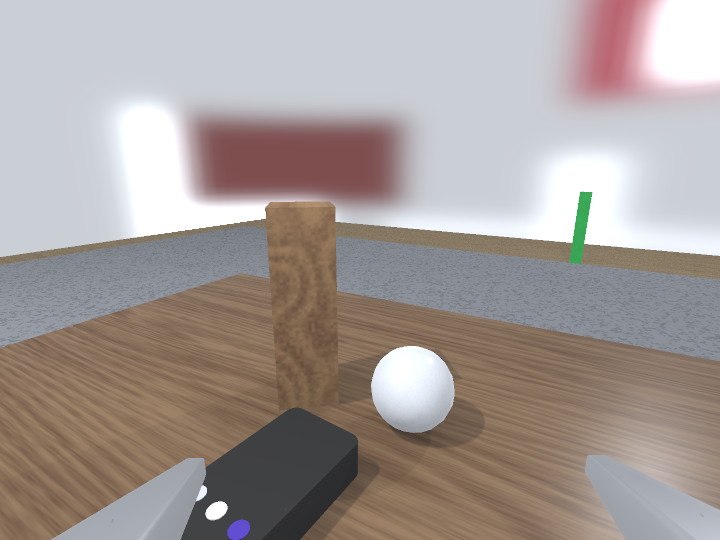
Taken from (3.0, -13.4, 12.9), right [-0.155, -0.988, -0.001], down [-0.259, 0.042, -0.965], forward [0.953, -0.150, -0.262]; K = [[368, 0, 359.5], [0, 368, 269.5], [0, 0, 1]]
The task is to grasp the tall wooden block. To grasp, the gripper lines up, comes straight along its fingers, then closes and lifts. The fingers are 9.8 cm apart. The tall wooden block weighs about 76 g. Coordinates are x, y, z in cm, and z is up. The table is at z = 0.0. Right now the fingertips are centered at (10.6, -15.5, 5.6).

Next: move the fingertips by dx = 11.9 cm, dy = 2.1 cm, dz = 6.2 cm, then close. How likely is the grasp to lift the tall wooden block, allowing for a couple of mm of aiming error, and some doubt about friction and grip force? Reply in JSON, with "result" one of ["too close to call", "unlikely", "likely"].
{"result": "too close to call"}

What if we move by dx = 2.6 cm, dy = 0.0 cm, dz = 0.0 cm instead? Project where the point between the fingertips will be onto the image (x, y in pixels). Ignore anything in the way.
(377, 403)

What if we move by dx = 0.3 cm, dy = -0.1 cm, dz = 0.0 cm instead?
(397, 454)

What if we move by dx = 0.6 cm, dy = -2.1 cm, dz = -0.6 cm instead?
(460, 454)

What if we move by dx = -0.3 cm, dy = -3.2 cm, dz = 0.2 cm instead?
(519, 452)

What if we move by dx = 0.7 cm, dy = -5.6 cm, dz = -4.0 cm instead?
(554, 528)

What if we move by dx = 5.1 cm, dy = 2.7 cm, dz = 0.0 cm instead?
(292, 370)
